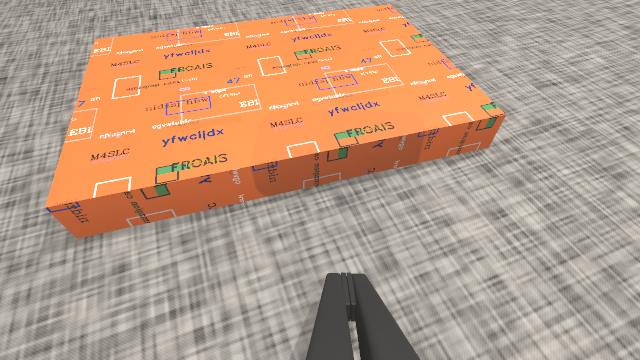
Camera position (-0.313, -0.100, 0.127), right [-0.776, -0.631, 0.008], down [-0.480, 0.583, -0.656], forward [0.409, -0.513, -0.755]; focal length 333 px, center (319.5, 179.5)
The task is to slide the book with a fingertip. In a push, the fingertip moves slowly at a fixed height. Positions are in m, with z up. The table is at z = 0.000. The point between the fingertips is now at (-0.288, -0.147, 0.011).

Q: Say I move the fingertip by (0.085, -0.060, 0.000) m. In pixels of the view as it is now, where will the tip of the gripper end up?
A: (286, 109)

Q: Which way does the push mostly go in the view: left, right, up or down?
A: up

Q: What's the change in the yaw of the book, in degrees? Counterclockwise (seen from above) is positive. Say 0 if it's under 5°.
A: 0

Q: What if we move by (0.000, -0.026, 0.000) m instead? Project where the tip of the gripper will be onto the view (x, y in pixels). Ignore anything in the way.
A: (383, 232)
